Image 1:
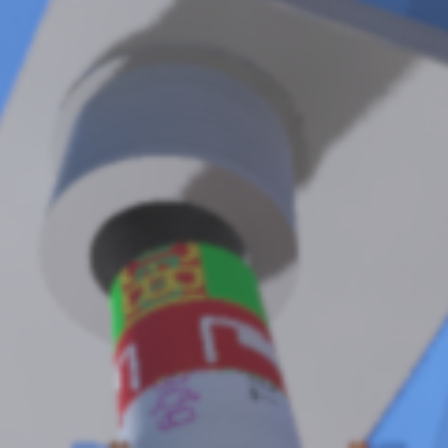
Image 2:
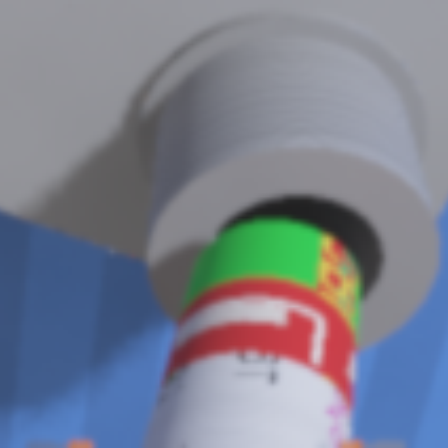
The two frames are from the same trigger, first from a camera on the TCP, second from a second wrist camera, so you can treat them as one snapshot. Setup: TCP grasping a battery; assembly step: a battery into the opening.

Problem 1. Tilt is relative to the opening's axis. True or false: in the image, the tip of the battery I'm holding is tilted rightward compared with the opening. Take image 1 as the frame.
False
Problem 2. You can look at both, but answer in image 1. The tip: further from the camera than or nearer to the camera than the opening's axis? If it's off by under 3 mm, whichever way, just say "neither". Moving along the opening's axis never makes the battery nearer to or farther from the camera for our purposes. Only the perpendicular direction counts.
neither
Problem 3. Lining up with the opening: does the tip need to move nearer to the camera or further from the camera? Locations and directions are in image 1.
Nearer
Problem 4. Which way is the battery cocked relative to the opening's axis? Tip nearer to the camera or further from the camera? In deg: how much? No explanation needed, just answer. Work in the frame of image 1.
Nearer, 1.5°
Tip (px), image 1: [185, 297]
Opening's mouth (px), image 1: [168, 263]
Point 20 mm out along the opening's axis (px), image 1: [155, 389]
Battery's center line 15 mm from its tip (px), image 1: [202, 399]
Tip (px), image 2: [276, 284]
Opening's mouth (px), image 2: [294, 263]
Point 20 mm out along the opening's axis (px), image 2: [308, 410]
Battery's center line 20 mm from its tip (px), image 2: [249, 433]
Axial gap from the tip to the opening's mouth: 4.5 mm
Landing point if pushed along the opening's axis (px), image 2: [274, 254]
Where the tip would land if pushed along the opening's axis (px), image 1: [187, 272]
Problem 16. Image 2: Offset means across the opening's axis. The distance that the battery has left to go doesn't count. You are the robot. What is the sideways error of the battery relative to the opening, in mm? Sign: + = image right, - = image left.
-1.8 mm
